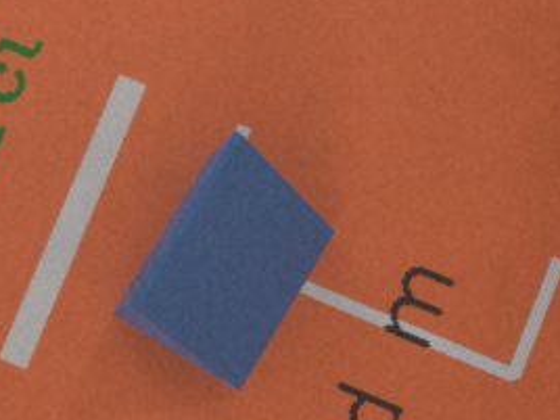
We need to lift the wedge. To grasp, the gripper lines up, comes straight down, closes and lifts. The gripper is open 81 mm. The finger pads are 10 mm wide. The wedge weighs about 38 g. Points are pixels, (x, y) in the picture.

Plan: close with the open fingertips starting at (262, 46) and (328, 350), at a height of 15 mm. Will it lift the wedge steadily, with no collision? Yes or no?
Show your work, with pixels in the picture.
Way in: clear.
The fingers overlap it by 9 mm from their tips.
They meet a corner or a slope.
That's too steep for friction to hold.
Answer: No
